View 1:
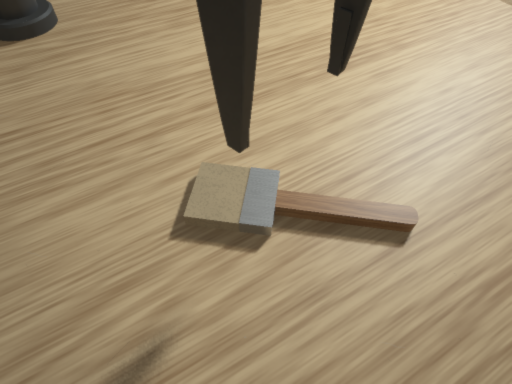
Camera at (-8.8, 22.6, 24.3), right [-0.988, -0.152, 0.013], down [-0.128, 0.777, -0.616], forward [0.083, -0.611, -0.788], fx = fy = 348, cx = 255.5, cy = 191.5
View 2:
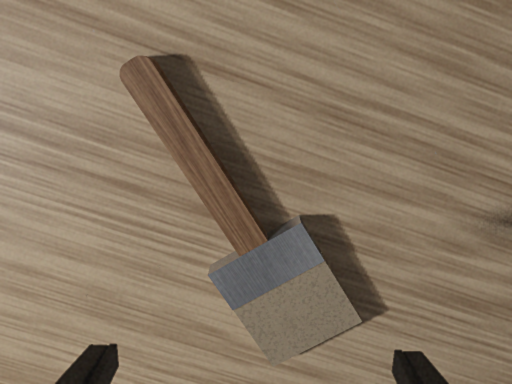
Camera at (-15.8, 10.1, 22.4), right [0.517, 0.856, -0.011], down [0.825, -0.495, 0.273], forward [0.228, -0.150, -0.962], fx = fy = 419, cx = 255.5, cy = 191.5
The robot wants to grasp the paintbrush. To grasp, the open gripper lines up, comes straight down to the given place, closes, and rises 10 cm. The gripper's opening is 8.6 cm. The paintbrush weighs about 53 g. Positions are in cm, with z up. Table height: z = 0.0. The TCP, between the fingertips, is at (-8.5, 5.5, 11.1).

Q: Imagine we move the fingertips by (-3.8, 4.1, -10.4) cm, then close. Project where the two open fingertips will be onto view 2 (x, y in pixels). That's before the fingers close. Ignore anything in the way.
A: (204, 137) and (370, 140)

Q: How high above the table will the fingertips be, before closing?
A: 0.8 cm

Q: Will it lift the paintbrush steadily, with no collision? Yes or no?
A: No
